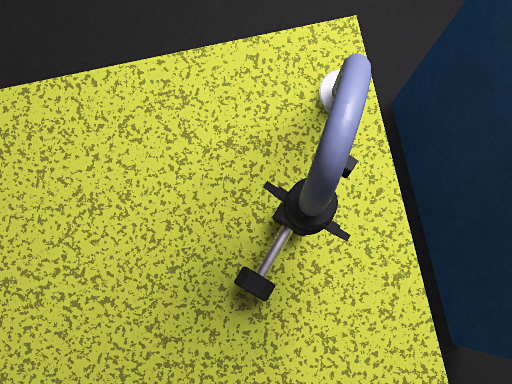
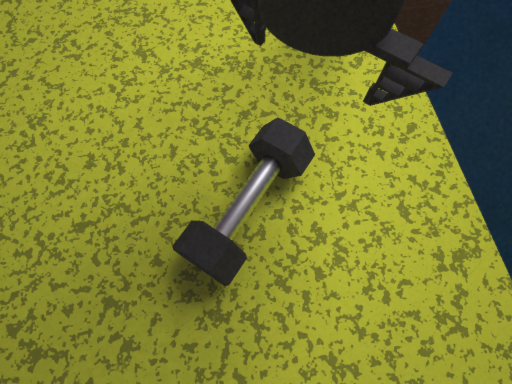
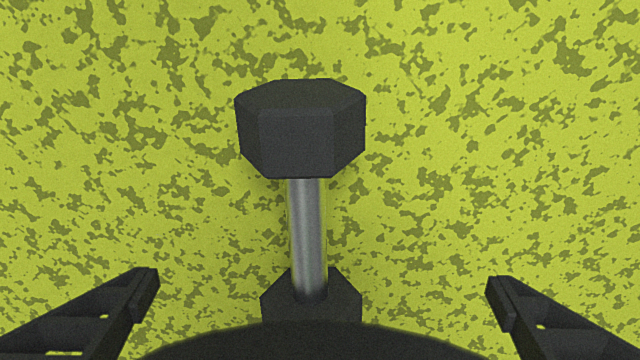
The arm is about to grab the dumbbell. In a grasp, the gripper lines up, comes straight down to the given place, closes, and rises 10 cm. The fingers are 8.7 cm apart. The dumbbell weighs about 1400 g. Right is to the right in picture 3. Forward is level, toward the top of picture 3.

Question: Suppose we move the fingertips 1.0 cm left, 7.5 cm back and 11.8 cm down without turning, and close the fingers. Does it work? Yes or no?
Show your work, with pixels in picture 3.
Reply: Open fingertips: (235, 242) and (381, 245)
Their height above the table: 4.0 cm
Way in: clear.
The fingers overlap it by 0.2 cm from their tips.
They meet a corner or a slope.
That's too steep for friction to hold.
Answer: No
